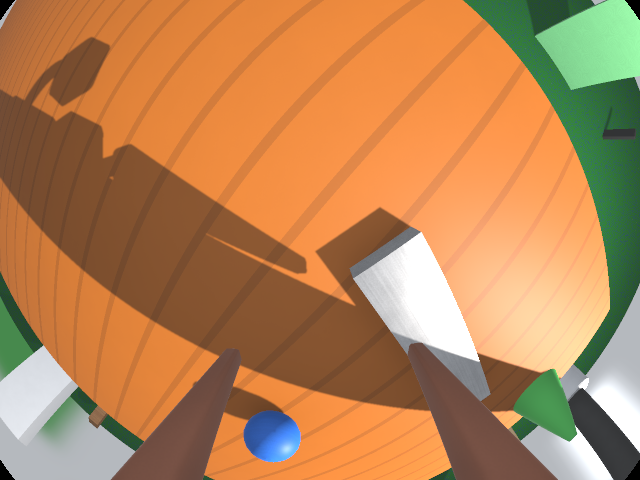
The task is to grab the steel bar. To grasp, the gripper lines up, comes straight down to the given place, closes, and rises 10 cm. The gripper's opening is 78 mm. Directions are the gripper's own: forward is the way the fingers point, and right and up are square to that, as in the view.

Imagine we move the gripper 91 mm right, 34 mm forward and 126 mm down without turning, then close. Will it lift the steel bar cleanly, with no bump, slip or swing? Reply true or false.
false

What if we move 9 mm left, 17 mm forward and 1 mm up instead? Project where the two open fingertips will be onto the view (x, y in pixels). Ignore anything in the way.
[232, 332] and [382, 329]

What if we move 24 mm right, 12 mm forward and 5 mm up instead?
[292, 333] and [443, 321]

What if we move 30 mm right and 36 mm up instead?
[297, 286] and [477, 274]

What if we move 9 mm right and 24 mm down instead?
[267, 390] and [417, 381]

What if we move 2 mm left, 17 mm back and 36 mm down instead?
[244, 425] and [401, 422]

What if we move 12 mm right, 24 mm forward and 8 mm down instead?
[275, 339] and [414, 331]

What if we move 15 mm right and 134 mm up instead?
[251, 37] and [445, 45]

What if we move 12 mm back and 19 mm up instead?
[223, 337] and [424, 330]
